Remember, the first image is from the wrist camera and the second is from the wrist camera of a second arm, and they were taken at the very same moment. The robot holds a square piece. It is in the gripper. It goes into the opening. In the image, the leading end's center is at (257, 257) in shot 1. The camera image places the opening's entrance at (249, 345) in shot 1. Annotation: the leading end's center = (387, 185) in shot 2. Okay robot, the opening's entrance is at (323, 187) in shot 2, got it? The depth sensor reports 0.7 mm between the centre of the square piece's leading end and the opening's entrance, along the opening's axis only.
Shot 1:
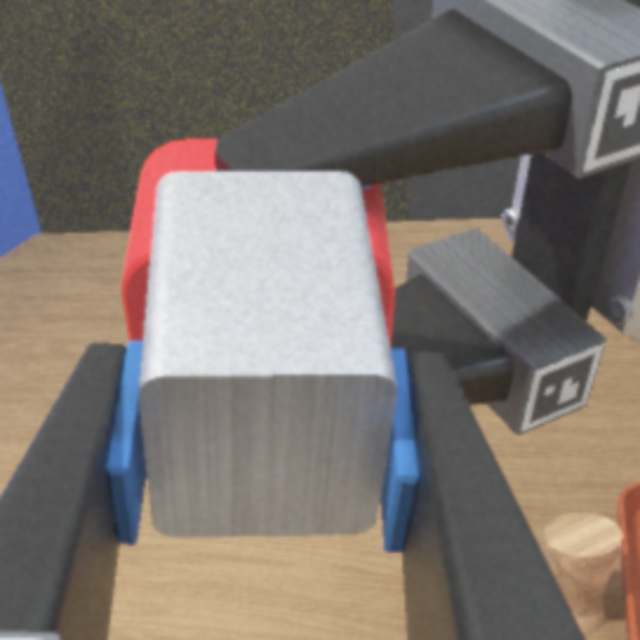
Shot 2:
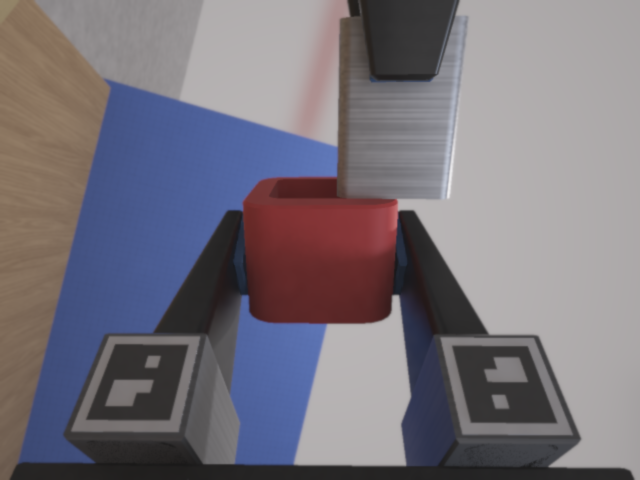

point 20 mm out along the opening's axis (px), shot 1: (246, 445)
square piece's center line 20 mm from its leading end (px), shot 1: (262, 357)
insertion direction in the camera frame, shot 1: [0.01, -0.72, 0.70]
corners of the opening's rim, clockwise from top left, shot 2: (278, 178), (368, 178), (381, 198), (267, 198)
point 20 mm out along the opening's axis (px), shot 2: (323, 107)
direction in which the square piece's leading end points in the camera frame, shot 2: [0.00, 0.94, 0.35]
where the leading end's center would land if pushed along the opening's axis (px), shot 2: (387, 188)
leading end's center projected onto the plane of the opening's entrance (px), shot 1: (257, 253)
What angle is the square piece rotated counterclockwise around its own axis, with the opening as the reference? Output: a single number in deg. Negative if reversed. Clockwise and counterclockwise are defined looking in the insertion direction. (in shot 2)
-2.5
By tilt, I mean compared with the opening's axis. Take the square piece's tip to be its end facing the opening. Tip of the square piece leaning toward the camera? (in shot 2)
No
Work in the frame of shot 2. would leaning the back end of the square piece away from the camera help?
yes
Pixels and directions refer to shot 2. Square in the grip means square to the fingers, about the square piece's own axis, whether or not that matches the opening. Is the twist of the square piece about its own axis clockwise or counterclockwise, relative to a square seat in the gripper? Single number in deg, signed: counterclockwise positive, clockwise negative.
0.0
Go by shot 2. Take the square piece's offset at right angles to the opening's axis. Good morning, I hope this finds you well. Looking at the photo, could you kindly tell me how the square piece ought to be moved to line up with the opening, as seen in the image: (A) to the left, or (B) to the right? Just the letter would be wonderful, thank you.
A
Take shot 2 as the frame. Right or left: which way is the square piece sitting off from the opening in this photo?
right
